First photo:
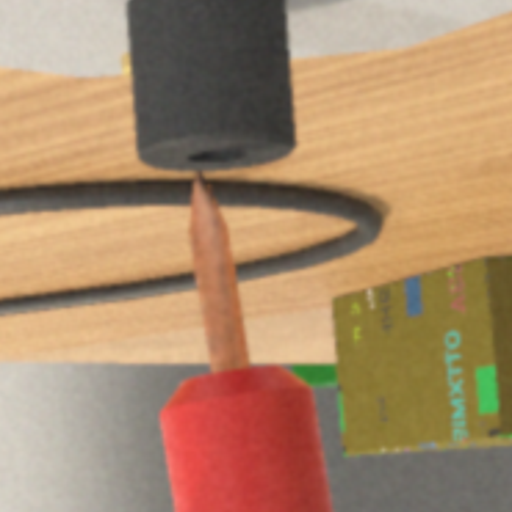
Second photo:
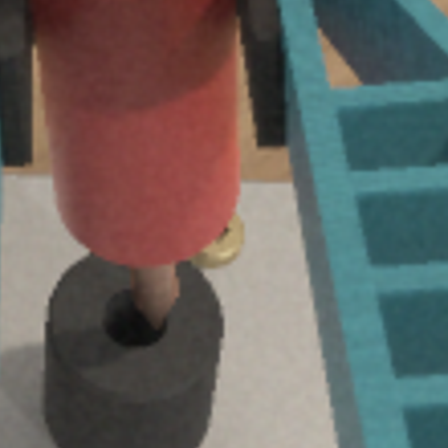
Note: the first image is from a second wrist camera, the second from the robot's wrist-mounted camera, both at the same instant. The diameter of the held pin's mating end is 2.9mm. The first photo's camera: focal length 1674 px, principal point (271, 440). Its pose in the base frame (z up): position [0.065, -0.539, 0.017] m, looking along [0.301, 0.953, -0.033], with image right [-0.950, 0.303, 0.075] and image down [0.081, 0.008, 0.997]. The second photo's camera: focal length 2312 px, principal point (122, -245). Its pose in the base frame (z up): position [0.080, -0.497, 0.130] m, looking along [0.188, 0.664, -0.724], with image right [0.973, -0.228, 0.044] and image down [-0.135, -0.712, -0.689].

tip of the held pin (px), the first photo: (198, 171)
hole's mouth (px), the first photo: (217, 156)
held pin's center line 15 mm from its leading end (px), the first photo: (231, 369)
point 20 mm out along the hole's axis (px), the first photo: (237, 421)
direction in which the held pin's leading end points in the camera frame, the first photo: [-0.16, -0.99, 0.05]
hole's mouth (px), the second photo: (135, 318)
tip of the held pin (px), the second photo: (156, 326)
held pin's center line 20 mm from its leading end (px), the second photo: (145, 161)
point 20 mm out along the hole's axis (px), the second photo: (151, 150)
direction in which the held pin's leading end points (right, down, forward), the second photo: [0.05, 0.68, 0.73]
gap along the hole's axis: 1.2 mm
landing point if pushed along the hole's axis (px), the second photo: (155, 335)
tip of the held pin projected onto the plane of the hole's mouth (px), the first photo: (197, 154)
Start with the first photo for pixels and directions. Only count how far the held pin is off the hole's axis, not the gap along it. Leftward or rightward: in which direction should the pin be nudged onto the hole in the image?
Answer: Rightward
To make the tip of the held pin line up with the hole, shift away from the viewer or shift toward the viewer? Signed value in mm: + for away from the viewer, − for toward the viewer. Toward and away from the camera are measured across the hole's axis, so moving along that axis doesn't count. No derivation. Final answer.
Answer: +1.1
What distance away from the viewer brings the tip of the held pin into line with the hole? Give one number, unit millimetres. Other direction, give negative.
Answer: +1.1
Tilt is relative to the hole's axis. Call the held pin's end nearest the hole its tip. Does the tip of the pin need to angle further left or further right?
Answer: Further right
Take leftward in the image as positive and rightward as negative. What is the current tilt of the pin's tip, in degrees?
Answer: 5°
